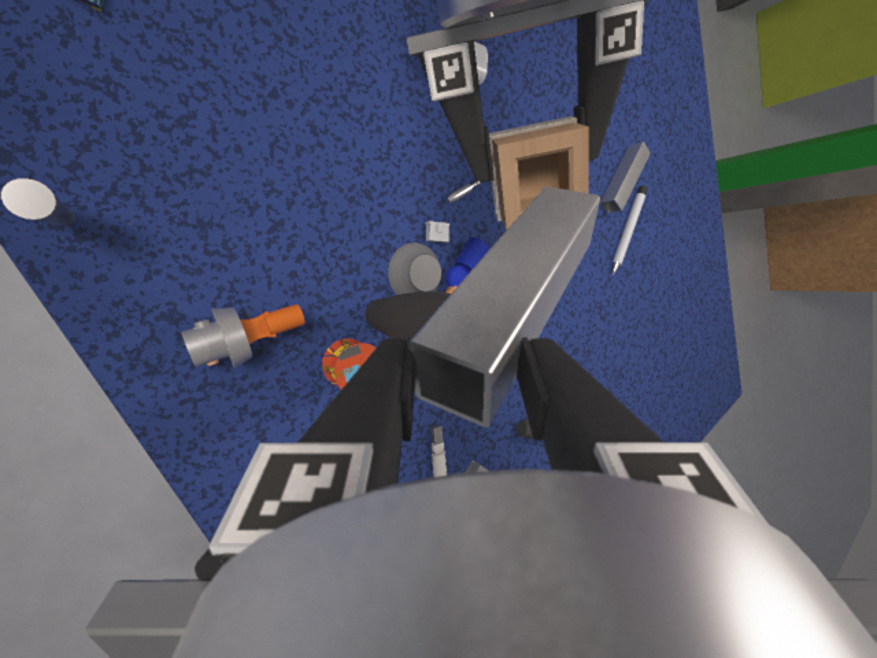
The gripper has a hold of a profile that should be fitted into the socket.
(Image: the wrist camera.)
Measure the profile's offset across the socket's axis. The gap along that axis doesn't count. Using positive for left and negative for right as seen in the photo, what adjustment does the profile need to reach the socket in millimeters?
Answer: +1 mm

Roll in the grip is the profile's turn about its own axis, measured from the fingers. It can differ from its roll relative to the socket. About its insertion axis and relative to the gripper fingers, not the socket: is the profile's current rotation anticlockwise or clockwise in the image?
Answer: anticlockwise

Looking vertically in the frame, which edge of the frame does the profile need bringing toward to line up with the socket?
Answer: The top edge

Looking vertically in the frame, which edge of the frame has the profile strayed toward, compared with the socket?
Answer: The bottom edge

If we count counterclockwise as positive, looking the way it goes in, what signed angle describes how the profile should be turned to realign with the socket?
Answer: 11°

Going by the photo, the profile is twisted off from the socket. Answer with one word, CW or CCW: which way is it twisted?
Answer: CW

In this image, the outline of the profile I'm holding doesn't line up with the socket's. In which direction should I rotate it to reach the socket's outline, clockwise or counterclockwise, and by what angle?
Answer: Counterclockwise, 11°.

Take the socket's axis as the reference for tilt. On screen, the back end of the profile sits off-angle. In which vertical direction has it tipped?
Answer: Down

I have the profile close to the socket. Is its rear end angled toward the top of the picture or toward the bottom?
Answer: Bottom

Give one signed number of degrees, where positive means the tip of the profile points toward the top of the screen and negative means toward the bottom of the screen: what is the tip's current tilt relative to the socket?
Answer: 11

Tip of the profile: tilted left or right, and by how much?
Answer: Right by 30°
